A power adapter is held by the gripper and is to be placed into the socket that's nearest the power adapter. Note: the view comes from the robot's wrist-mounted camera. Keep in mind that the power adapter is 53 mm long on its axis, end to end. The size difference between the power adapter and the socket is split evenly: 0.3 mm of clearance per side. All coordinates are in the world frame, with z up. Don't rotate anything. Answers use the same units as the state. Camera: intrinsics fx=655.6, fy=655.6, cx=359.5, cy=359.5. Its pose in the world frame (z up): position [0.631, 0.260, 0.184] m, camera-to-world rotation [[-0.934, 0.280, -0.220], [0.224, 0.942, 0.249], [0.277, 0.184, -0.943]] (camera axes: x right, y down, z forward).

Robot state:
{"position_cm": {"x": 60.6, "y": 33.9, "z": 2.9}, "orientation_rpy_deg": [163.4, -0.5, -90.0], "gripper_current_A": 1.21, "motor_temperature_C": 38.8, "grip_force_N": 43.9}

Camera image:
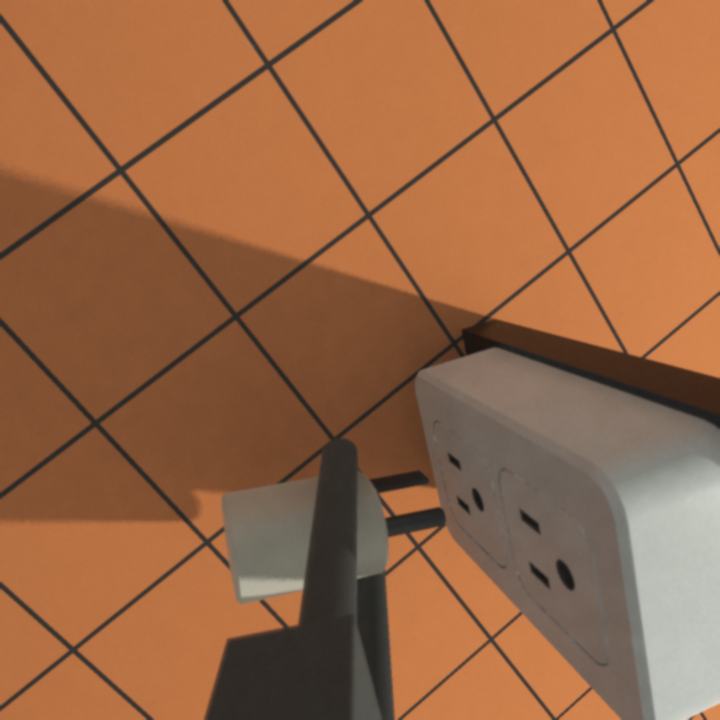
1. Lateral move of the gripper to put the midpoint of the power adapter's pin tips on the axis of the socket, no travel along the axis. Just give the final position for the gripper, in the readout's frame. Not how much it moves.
{"x": 60.6, "y": 33.5, "z": 3.5}
